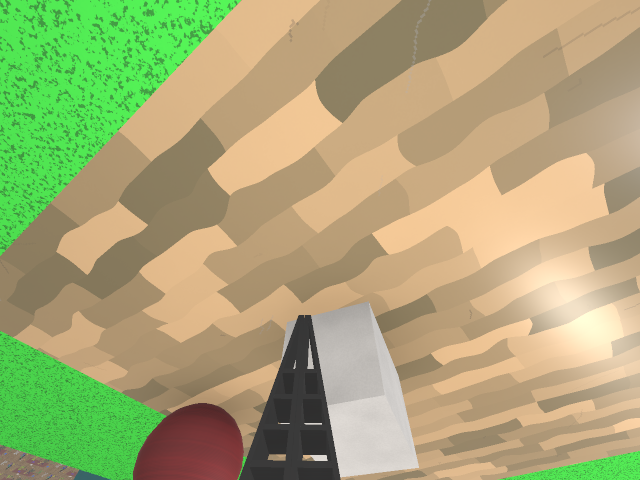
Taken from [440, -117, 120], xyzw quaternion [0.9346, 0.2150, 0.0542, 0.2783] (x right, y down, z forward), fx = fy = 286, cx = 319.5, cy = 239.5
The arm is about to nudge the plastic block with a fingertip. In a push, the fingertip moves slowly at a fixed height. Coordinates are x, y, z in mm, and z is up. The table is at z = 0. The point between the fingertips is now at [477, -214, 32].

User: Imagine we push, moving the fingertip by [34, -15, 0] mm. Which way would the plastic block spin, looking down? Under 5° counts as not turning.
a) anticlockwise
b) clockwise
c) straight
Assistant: b

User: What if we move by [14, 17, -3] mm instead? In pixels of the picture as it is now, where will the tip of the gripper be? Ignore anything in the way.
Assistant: [349, 306]

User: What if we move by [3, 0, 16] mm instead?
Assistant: [309, 357]

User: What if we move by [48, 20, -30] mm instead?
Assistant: [404, 285]

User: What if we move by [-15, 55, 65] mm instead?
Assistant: [332, 408]

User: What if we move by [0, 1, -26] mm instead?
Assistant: [309, 283]

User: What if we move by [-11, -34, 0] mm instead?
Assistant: [258, 358]

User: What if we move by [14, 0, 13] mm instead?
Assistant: [333, 357]

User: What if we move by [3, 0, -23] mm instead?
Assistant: [312, 290]
